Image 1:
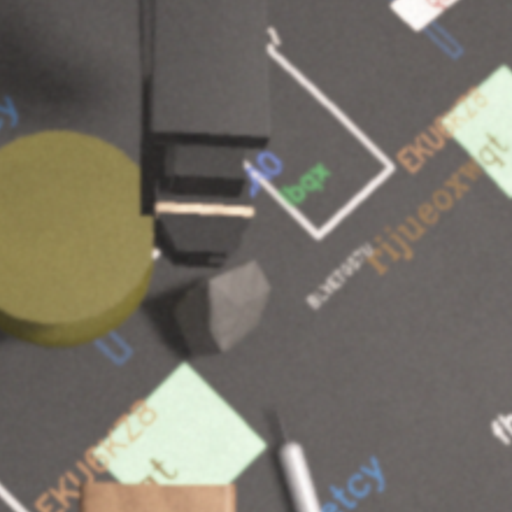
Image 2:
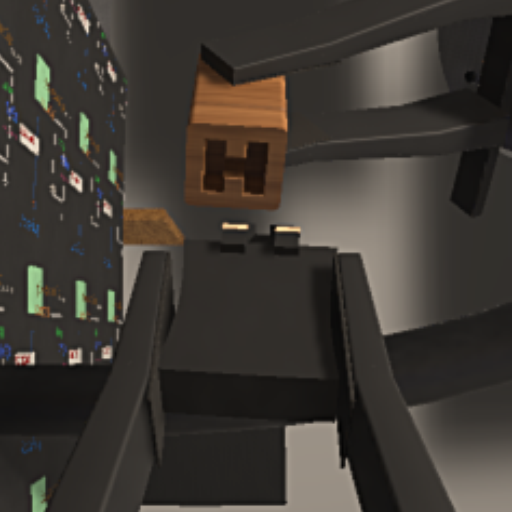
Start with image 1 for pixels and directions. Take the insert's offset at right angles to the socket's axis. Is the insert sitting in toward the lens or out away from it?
in
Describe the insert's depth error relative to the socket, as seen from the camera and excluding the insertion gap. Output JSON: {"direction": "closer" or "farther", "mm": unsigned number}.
{"direction": "closer", "mm": 5.6}
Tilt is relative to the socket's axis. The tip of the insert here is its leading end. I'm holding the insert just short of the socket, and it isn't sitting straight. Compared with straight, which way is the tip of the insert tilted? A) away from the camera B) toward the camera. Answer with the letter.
B
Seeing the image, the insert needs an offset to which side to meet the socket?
The left
